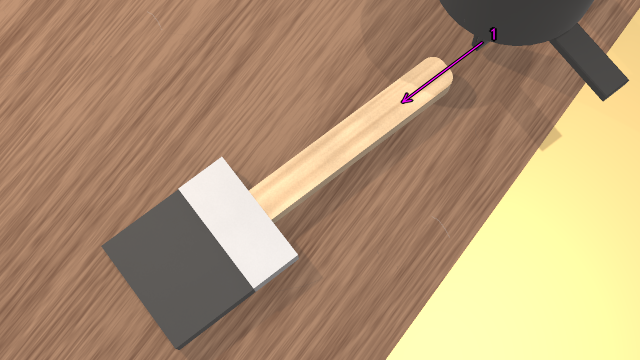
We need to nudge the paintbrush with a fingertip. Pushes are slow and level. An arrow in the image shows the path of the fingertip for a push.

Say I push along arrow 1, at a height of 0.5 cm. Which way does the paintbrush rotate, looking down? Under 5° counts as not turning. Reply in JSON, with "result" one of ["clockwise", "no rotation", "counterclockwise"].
{"result": "no rotation"}
